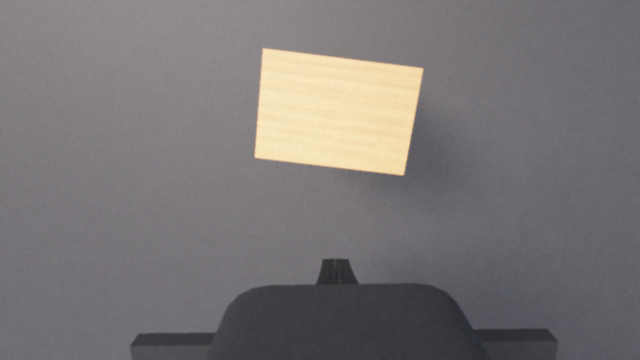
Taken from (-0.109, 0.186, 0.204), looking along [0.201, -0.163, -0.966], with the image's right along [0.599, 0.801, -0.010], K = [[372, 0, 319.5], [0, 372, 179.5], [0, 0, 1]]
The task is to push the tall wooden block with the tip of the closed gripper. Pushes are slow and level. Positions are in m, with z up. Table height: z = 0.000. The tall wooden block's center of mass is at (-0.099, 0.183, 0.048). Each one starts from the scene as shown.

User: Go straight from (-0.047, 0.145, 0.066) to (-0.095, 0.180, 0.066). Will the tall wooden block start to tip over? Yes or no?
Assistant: Yes

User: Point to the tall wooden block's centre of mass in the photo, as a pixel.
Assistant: (332, 104)

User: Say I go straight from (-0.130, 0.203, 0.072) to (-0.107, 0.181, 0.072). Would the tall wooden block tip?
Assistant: Yes.
